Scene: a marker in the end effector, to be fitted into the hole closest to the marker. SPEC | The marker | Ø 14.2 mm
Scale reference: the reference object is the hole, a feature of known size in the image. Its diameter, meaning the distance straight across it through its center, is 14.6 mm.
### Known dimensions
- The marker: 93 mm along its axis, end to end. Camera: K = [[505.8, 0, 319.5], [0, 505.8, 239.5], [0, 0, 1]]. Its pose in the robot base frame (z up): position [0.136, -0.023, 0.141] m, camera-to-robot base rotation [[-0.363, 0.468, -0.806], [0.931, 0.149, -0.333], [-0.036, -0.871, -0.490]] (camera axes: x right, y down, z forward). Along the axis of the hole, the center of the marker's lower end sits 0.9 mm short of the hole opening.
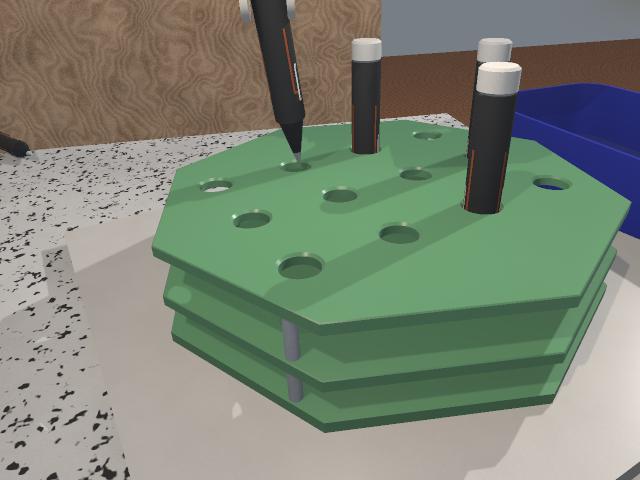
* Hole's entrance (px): (295, 165)
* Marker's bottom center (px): (298, 161)
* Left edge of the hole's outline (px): (280, 166)
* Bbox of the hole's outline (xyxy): [280, 160, 310, 171]
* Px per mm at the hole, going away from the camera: 0.7
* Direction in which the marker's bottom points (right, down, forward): [0.14, 0.79, 0.60]
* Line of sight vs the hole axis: 69 degrees
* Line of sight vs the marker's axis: 62 degrees
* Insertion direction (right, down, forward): [0.04, 0.87, 0.49]
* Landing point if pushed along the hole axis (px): (298, 163)
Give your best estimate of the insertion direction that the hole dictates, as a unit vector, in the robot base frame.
[0.00, 0.00, -1.00]
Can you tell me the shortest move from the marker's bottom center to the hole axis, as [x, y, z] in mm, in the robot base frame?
[3.1, -0.2, 0.0]
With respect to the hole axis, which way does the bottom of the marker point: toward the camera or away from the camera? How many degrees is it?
Away, 7 degrees
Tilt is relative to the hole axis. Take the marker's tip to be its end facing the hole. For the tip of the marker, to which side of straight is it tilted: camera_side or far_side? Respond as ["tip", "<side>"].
["tip", "far_side"]
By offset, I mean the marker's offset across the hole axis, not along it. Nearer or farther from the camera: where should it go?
nearer
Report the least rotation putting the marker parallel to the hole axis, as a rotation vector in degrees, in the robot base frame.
[-3, -9, 0]
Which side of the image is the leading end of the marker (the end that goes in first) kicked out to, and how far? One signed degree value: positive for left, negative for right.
-6°
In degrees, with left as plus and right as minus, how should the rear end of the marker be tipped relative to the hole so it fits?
-6°
